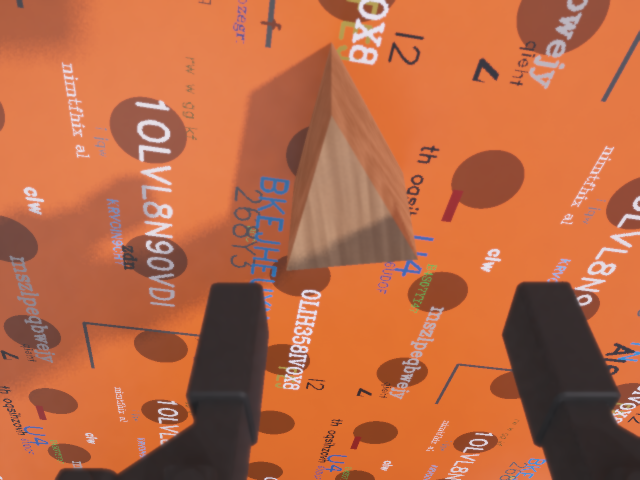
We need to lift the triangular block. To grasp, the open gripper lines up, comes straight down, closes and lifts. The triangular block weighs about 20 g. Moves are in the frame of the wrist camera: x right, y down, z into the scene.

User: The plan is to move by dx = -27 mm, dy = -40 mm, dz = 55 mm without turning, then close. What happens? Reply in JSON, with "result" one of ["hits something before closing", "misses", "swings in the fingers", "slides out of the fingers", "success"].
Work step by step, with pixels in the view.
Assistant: Open fingertips: (194, 151) and (352, 149)
Their height above the table: 9 mm
Way in: a finger hits the triangular block at (359, 239).
Answer: {"result": "hits something before closing"}
